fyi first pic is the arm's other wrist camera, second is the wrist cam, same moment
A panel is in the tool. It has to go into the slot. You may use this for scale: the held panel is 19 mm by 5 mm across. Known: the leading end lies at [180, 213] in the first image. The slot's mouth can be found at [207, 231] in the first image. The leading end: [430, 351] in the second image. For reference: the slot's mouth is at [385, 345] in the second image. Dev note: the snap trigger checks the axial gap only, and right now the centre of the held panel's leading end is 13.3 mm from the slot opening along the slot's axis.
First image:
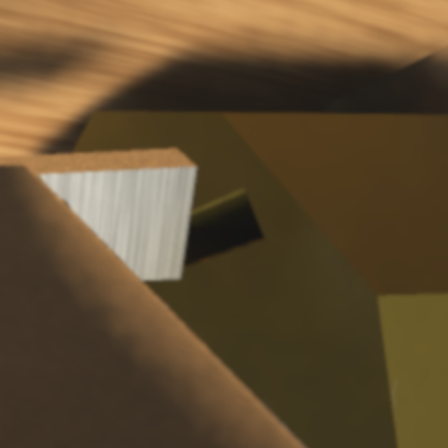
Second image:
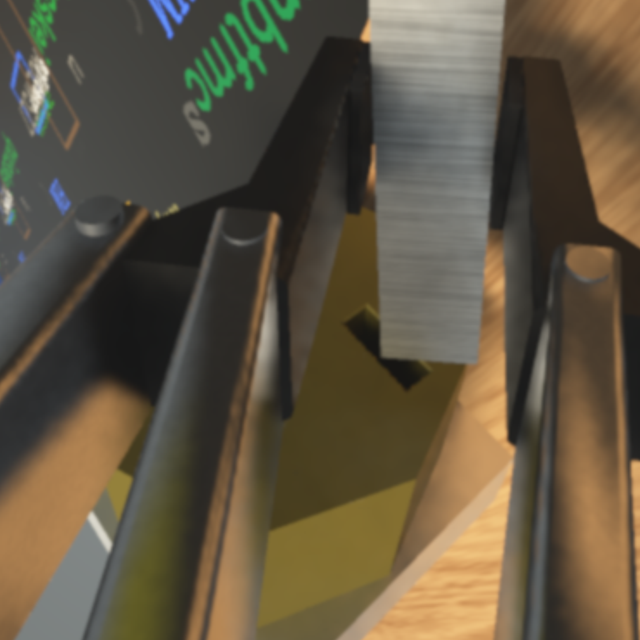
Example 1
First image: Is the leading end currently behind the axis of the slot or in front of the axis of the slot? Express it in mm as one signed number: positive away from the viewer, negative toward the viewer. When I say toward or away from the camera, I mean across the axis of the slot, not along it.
-11.3
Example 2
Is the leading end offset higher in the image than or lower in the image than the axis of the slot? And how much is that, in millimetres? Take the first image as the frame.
higher, 2.8 mm
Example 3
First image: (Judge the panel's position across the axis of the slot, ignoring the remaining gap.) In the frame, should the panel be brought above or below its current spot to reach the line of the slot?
Below
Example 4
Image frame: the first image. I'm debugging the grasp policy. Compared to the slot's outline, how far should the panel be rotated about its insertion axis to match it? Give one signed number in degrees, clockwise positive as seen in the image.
40°
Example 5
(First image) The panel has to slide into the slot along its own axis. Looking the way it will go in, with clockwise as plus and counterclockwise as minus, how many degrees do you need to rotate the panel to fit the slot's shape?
+40°
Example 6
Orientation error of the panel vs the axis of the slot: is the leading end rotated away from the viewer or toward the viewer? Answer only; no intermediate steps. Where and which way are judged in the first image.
toward
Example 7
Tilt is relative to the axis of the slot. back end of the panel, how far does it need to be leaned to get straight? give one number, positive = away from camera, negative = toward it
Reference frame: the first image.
-10°
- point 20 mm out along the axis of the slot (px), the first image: [96, 233]
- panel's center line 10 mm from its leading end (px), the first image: [113, 216]
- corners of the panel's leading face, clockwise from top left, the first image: [178, 148], [198, 166], [181, 278], [163, 256]
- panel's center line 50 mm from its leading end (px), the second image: [434, 152]
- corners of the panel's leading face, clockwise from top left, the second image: [384, 337], [478, 344], [477, 365], [381, 357]
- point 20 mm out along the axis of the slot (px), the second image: [394, 292]
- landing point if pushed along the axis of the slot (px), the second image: [422, 384]
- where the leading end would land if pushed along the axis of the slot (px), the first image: [258, 212]
